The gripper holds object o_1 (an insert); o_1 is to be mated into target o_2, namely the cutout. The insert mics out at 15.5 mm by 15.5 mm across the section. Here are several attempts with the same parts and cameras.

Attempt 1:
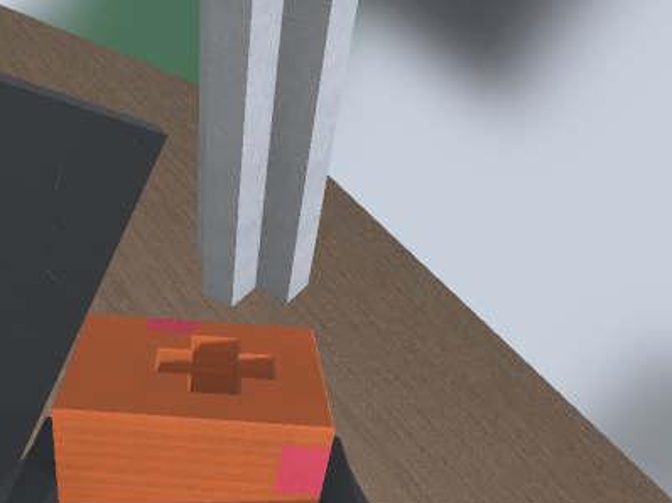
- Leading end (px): (250, 276)
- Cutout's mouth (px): (215, 363)
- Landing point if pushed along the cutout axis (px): (240, 365)

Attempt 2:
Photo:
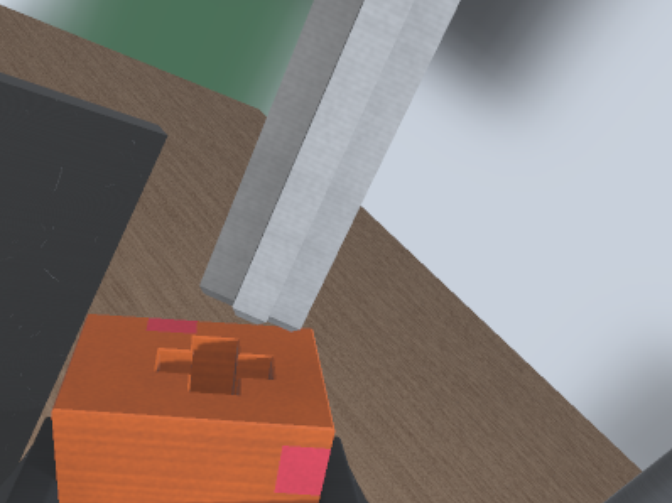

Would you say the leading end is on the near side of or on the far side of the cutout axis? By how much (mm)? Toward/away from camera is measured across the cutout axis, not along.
Near side, 0.6 mm

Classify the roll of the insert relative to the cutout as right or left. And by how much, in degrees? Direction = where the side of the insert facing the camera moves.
Left, 6°
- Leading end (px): (247, 310)
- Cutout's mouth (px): (215, 363)
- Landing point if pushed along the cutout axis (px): (241, 367)

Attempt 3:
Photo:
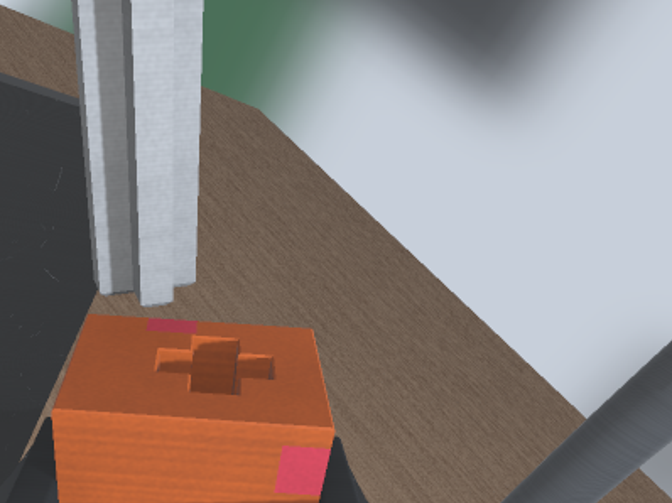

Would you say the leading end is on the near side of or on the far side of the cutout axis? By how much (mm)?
Far side, 12.0 mm

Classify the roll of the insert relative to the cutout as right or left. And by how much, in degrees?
Right, 19°
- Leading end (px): (144, 286)
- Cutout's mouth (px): (215, 363)
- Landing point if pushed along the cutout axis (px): (144, 325)

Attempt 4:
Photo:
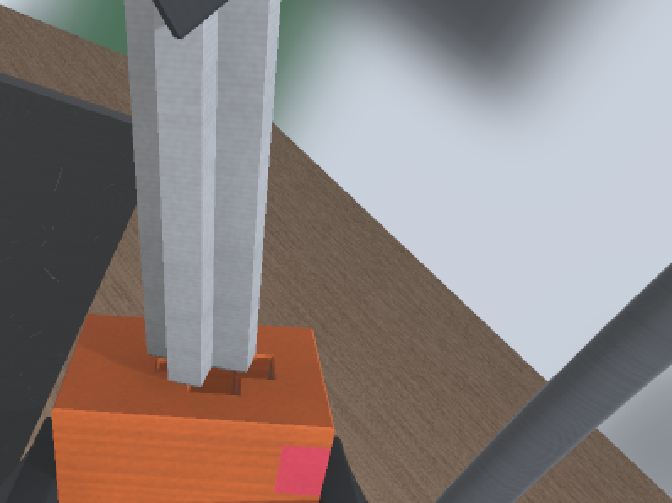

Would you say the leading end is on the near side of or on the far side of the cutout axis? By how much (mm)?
Near side, 1.6 mm

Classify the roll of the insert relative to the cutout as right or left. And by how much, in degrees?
Left, 16°
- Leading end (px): (201, 358)
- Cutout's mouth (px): (215, 363)
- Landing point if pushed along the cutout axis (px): (200, 367)

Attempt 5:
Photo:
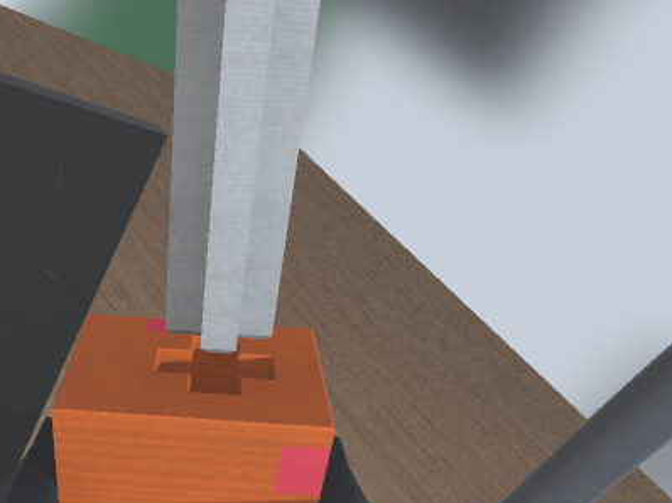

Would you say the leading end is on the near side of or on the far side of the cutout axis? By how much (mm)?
0.0 mm

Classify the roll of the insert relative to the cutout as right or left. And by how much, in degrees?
0°
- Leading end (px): (218, 331)
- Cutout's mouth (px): (215, 363)
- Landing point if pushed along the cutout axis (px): (215, 363)
